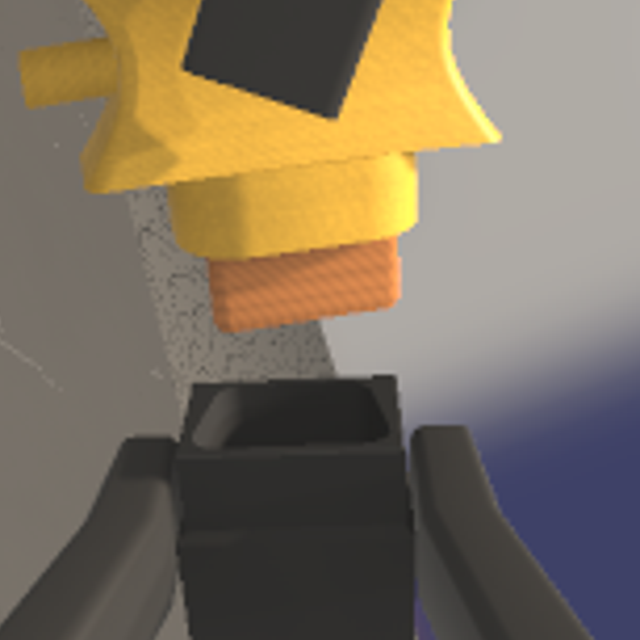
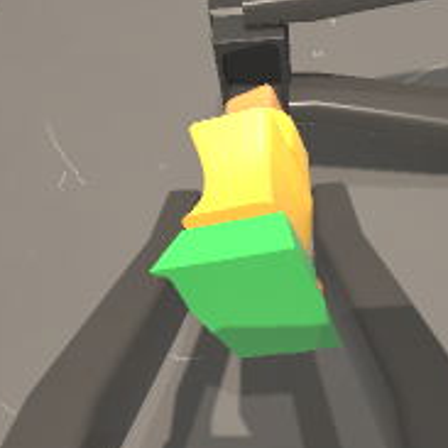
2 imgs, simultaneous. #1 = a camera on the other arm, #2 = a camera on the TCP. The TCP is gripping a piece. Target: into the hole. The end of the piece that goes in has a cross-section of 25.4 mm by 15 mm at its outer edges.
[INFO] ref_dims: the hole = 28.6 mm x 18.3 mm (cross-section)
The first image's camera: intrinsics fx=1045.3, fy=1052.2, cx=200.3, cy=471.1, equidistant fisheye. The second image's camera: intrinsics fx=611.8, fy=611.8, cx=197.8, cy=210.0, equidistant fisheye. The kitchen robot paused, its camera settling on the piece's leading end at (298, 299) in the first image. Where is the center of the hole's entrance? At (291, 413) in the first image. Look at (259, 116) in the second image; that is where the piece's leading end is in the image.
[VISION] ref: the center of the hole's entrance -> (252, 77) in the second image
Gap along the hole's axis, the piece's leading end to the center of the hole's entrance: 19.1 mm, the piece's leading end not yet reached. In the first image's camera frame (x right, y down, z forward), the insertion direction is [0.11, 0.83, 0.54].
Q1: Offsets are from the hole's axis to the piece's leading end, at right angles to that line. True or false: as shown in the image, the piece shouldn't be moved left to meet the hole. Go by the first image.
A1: False
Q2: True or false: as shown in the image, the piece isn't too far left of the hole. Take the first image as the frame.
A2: True
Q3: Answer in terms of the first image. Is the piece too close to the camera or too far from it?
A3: Too close
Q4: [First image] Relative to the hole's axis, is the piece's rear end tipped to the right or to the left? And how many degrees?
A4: 0°
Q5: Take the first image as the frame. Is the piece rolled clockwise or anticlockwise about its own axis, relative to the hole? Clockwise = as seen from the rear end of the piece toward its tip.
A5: anticlockwise
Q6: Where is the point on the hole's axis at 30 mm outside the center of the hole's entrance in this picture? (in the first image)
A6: (276, 220)
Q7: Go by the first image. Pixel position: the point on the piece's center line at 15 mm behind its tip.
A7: (290, 195)
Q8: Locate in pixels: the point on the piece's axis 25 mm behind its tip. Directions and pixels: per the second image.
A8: (261, 185)
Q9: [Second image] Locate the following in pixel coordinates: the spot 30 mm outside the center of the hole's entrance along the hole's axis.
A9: (253, 150)
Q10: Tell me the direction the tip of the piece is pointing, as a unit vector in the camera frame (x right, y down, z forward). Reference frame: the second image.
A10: [0.05, -0.83, 0.55]
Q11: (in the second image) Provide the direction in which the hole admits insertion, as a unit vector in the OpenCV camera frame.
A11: [0.05, -0.83, 0.55]
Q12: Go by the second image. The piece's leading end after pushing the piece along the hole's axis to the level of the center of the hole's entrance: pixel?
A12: (258, 72)
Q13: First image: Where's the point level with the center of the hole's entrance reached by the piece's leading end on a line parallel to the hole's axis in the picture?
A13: (306, 419)
